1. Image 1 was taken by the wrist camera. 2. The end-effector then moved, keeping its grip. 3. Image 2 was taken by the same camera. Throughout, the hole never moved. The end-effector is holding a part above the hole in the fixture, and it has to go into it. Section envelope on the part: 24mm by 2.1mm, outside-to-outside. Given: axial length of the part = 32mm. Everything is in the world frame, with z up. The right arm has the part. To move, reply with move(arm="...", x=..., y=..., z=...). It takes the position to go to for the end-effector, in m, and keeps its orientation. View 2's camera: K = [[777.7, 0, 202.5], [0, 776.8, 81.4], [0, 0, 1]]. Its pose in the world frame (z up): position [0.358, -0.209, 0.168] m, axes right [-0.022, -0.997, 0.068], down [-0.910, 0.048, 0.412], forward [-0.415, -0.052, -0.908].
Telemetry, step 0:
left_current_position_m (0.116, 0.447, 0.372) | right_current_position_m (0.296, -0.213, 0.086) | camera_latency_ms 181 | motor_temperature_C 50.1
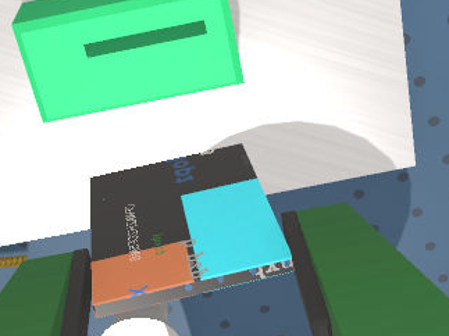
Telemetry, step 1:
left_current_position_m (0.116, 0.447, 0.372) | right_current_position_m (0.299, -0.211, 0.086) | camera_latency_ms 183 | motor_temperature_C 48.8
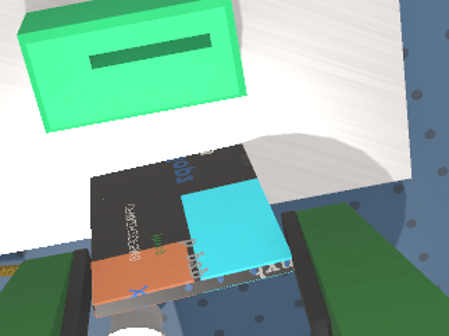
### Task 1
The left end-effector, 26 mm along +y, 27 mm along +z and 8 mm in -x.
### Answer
move(arm="left", x=0.108, y=0.473, z=0.399)
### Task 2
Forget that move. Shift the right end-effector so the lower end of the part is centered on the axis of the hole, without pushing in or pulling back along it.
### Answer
move(arm="right", x=0.301, y=-0.209, z=0.086)
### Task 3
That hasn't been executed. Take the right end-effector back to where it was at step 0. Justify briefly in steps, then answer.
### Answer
Now at (0.299, -0.211, 0.086)
Move by (-0.003, -0.002, 0.000)
x: 0.299 - 0.003 = 0.296
y: -0.211 - 0.002 = -0.213
z: 0.086 + 0.000 = 0.086
=> move(arm="right", x=0.296, y=-0.213, z=0.086)
